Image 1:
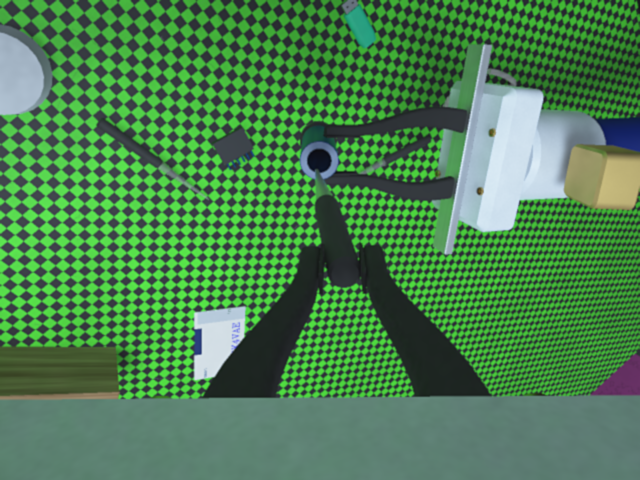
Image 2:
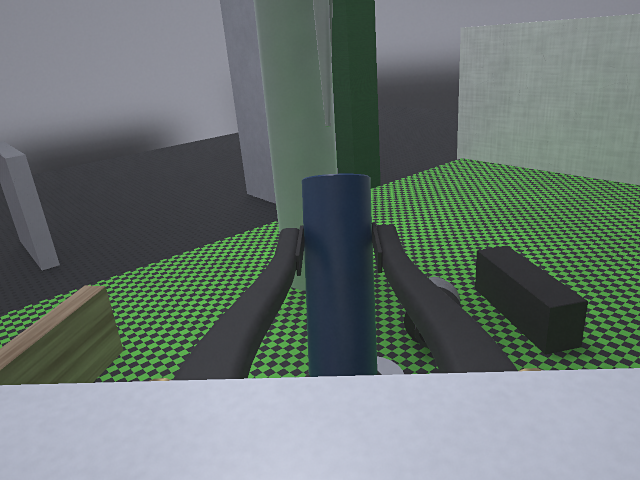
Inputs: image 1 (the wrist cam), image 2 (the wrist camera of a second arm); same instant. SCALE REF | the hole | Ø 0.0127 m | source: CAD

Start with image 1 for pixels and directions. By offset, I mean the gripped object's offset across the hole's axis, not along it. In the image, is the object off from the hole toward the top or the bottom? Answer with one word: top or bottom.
bottom
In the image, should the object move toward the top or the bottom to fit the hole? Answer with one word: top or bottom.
top
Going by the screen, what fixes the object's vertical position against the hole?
Bring it higher
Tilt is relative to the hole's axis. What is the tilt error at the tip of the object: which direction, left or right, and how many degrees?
Left, 3°
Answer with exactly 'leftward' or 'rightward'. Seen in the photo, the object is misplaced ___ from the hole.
leftward
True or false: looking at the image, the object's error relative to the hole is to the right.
False
